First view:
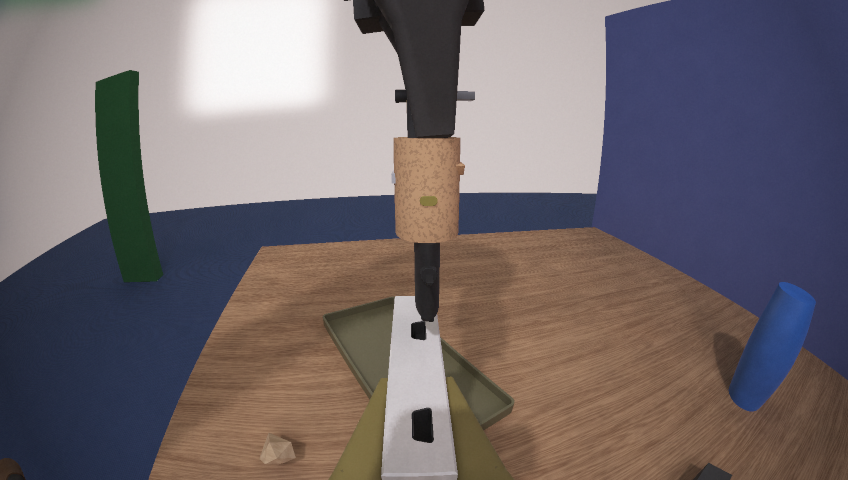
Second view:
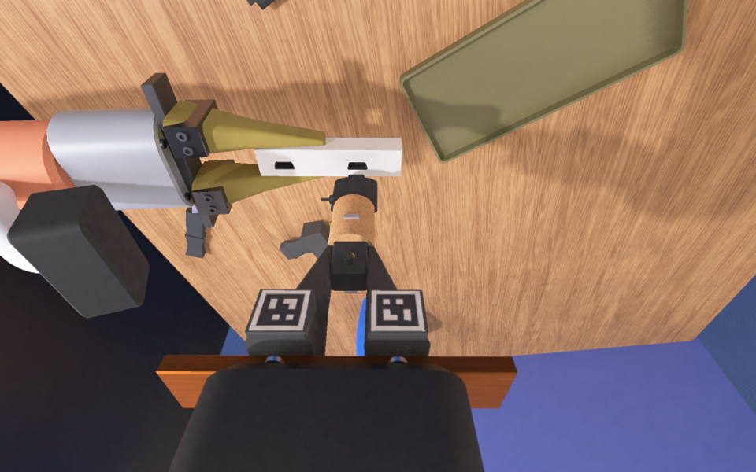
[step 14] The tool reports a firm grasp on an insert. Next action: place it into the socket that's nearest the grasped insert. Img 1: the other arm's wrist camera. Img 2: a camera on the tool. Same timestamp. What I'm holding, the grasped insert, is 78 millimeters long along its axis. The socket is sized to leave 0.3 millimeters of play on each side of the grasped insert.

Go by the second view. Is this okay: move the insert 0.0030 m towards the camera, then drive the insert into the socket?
Yes. It's already straight, so go ahead.
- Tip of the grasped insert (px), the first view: [426, 313]
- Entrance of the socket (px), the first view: [418, 330]
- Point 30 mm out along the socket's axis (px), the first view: [417, 254]
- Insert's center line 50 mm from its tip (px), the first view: [426, 168]
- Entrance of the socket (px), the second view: [357, 165]
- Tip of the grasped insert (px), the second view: [356, 177]
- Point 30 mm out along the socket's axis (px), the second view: [355, 196]
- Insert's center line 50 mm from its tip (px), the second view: [352, 235]
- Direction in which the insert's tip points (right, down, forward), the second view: [0.00, -0.69, 0.72]
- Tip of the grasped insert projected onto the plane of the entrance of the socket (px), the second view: [356, 170]
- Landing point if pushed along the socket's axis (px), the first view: [426, 330]
